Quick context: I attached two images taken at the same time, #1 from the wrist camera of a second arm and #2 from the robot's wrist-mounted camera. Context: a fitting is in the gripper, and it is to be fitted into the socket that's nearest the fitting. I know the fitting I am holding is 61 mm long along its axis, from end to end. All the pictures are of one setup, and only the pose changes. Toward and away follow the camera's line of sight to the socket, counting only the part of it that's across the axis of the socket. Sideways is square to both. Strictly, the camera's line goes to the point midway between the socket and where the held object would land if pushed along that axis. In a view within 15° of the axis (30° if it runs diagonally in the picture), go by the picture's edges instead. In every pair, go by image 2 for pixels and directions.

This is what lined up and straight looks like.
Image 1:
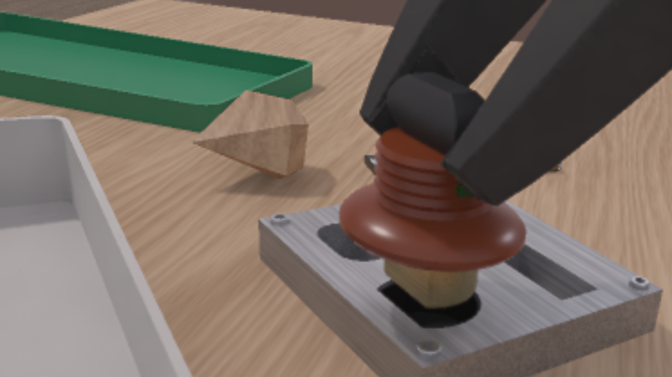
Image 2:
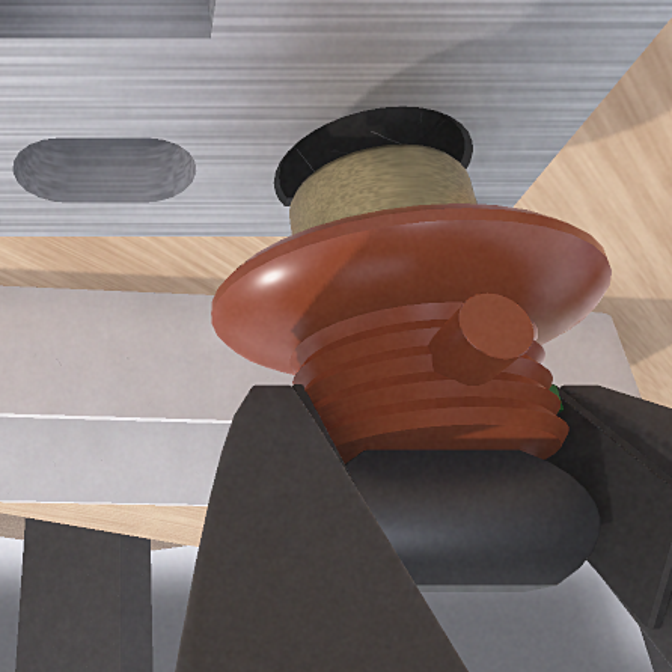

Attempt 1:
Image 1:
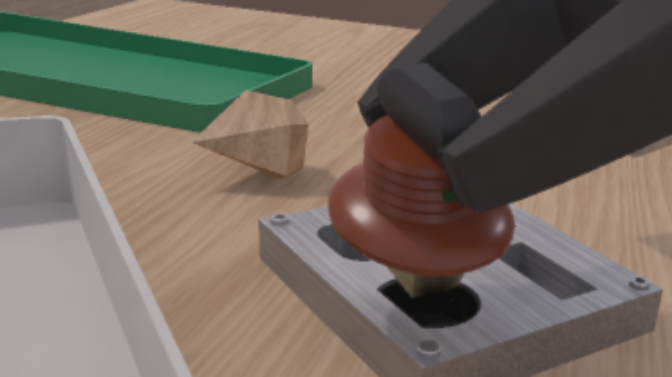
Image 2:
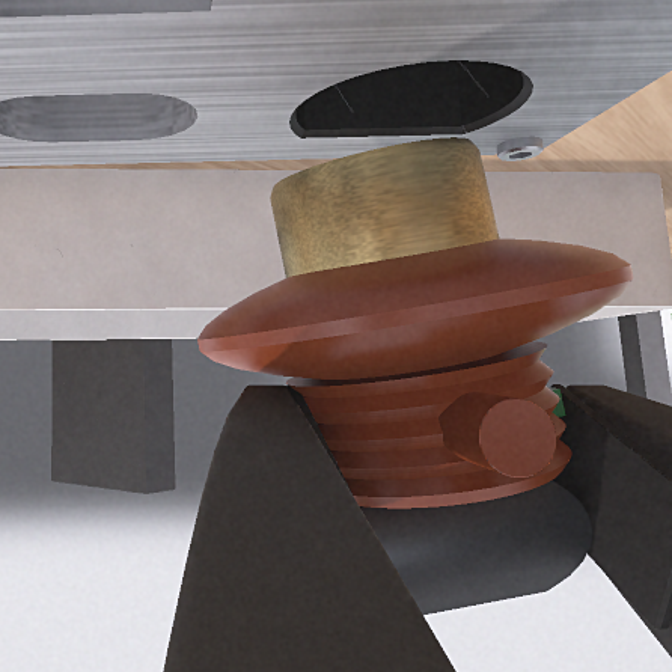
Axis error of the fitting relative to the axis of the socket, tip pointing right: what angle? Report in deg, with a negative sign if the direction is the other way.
-7

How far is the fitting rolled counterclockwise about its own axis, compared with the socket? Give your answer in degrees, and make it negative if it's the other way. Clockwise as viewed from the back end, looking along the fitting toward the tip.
-2

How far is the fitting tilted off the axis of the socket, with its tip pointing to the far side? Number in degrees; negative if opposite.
-8

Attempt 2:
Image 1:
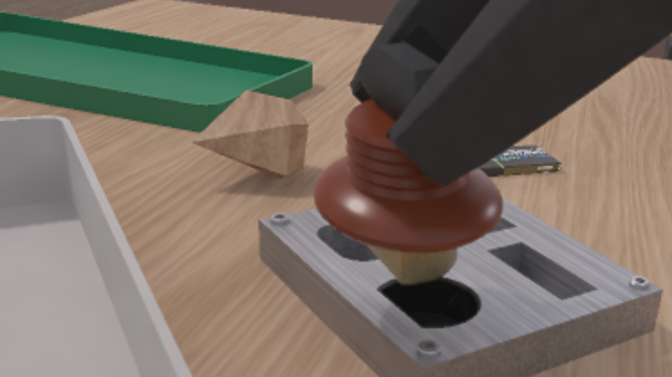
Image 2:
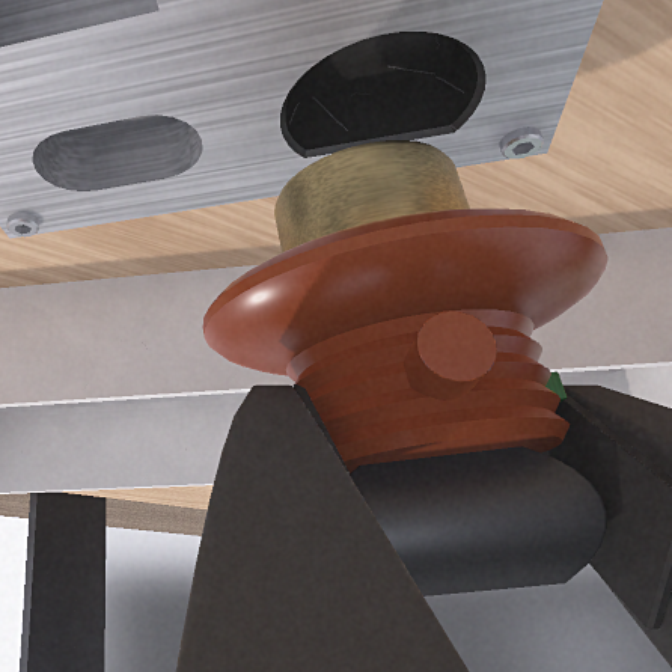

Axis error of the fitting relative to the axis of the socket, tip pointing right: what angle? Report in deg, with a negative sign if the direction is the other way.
-3

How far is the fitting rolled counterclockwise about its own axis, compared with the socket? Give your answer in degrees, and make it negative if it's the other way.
-5

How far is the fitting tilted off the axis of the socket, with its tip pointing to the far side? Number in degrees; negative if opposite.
-6

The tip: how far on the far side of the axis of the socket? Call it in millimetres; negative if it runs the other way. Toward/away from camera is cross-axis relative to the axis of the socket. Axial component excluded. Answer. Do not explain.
3.6
